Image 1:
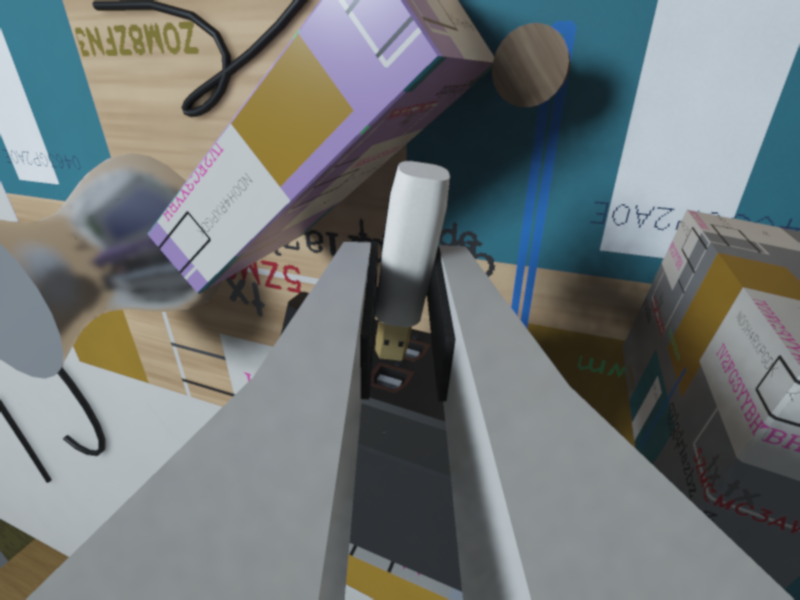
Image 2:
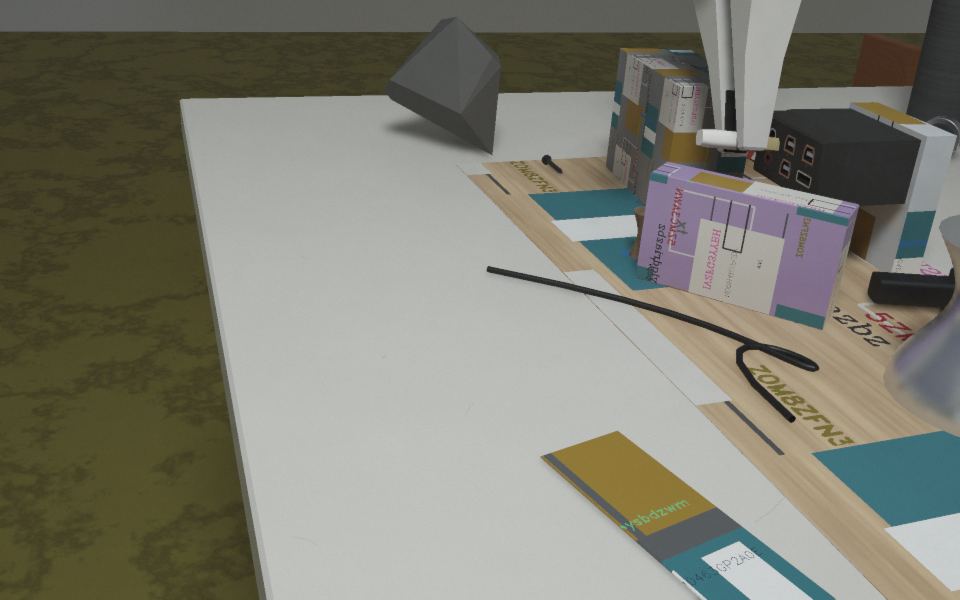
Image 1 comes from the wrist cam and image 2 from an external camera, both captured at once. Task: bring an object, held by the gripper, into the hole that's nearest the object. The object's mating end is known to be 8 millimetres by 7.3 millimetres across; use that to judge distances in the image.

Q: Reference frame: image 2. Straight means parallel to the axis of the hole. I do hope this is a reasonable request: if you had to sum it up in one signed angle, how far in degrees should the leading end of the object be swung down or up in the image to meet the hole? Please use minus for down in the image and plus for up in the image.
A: +7°

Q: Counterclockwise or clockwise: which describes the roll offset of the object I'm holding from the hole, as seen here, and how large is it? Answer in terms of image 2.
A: Counterclockwise, 22°.

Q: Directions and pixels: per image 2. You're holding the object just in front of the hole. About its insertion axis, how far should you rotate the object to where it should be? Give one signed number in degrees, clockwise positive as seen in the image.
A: +22°

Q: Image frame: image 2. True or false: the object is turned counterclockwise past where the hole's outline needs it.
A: True

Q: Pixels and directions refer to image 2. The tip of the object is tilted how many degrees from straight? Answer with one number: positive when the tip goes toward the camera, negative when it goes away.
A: +6°

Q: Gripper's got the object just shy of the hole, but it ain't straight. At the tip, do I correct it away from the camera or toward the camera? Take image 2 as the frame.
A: Away
